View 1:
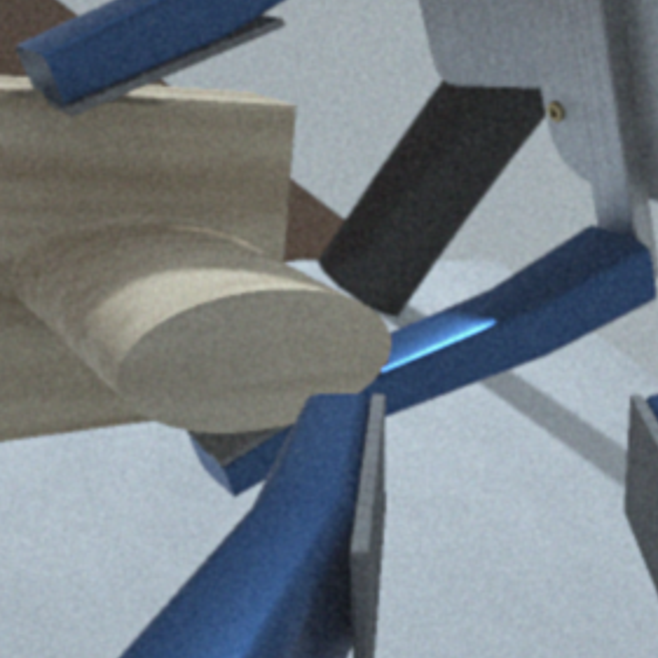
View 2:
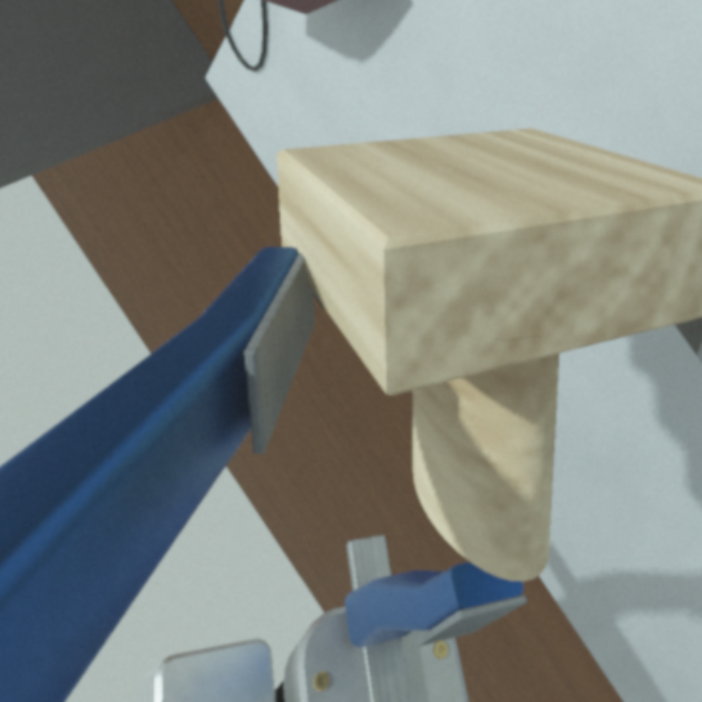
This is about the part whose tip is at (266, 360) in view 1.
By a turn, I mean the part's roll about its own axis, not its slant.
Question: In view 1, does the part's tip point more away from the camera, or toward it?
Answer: Toward
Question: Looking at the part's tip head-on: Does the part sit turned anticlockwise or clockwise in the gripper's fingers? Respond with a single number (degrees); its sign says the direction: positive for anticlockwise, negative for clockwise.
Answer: -25
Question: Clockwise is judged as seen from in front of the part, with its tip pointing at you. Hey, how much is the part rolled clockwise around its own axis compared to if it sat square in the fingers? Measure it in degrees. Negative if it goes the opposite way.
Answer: 25
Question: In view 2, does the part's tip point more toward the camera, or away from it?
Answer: Away
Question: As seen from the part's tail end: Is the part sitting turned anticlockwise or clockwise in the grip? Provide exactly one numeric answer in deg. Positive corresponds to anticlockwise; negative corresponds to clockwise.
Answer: 25
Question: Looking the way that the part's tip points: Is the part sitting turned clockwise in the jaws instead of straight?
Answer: No
